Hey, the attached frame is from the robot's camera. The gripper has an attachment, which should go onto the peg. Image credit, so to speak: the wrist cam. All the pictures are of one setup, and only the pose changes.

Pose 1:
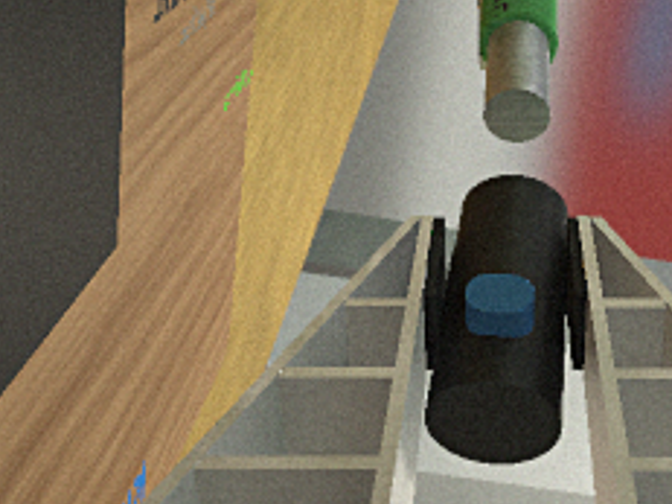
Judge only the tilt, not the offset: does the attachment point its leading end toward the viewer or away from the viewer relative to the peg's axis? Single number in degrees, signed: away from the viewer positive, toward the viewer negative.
0
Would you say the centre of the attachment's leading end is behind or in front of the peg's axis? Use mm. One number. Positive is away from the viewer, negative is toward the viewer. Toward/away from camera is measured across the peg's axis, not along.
5.5
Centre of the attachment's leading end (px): (514, 213)

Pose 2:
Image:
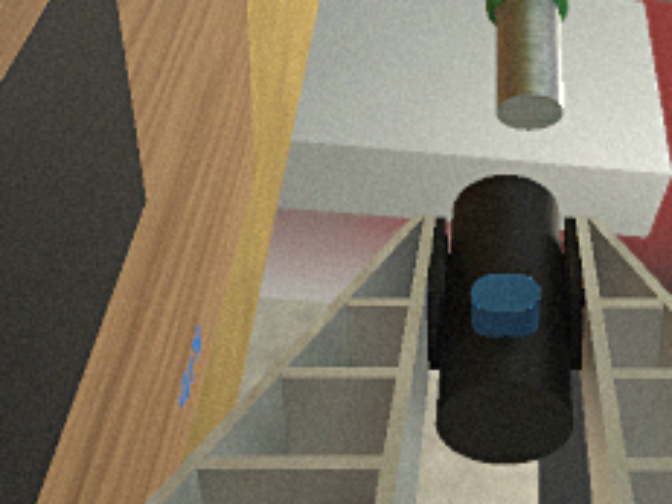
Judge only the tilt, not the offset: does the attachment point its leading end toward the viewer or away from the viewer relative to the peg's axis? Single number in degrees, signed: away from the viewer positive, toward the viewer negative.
20
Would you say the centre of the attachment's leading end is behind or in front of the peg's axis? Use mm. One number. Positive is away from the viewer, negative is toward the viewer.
0.2
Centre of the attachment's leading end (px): (505, 213)

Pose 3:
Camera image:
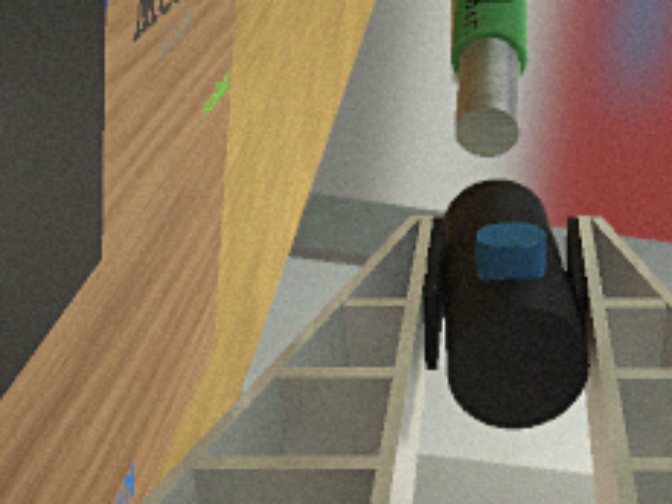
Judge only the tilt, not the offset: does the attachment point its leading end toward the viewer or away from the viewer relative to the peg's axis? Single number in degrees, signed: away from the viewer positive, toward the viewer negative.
19
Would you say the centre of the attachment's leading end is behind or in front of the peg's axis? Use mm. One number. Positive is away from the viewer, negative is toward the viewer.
1.8
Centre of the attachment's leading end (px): (495, 227)

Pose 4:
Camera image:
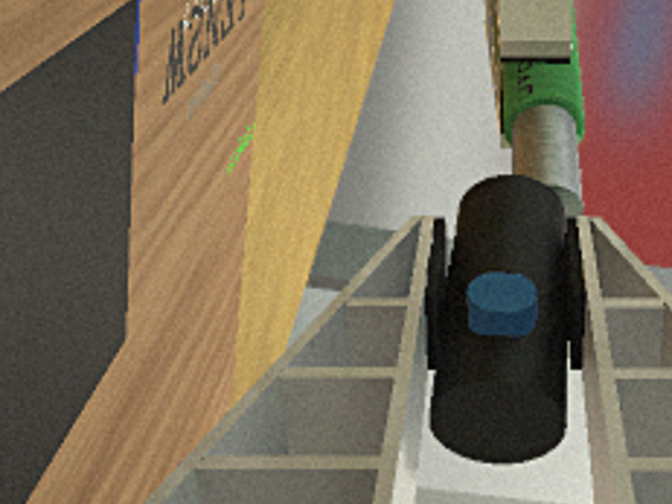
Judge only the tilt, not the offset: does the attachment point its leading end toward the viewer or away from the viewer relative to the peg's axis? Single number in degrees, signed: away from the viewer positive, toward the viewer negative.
0
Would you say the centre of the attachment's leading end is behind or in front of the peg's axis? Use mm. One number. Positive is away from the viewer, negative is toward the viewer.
-2.1
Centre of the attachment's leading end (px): (511, 213)

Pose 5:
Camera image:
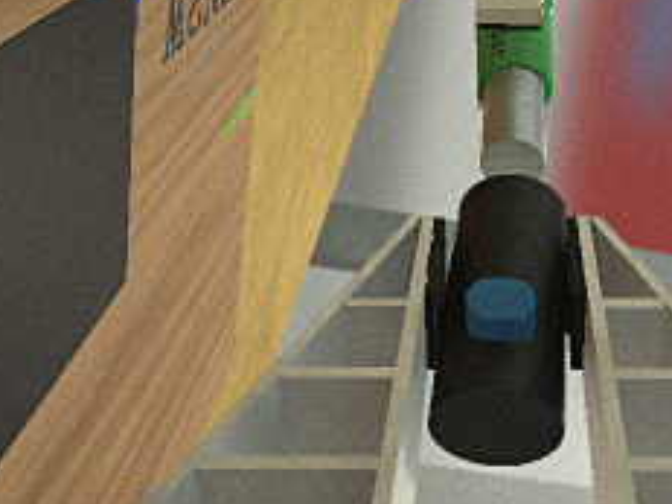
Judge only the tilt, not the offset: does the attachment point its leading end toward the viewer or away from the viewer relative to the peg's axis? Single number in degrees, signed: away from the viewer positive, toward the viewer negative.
-1
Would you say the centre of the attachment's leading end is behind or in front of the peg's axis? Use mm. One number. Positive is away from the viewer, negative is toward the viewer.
-4.6
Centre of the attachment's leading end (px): (512, 212)

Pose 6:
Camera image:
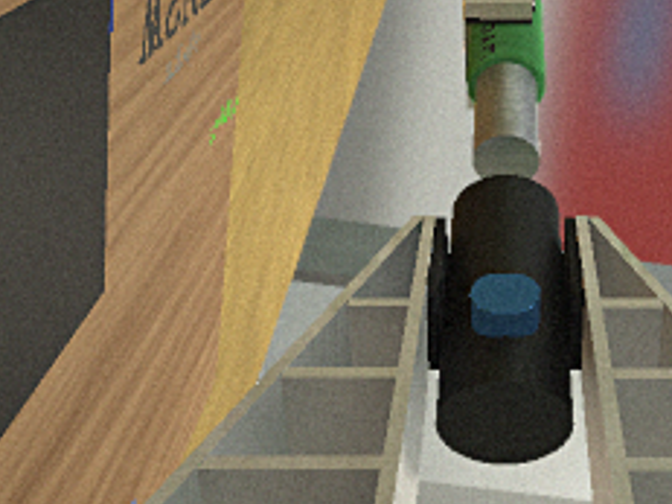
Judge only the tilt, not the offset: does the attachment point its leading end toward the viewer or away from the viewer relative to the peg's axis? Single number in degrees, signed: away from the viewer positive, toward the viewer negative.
0
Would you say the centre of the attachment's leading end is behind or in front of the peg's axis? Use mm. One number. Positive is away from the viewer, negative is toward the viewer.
0.0
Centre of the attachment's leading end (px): (505, 213)

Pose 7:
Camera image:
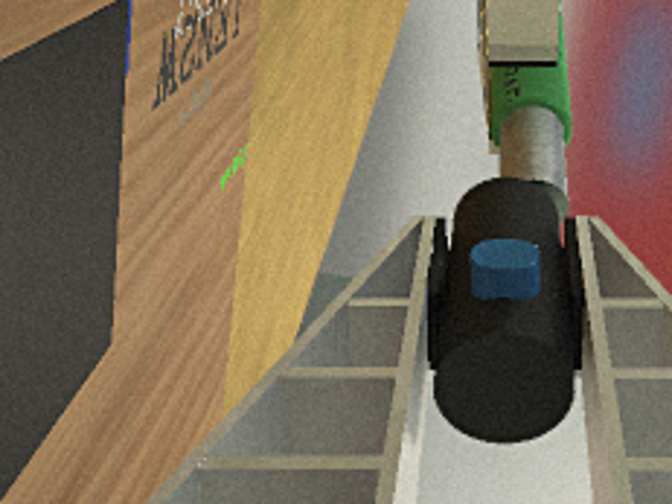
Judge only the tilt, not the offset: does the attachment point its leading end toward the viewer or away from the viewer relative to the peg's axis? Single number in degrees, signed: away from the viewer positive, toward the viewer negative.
9
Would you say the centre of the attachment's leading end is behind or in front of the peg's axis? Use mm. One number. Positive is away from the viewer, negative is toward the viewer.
-0.1
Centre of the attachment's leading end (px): (506, 222)
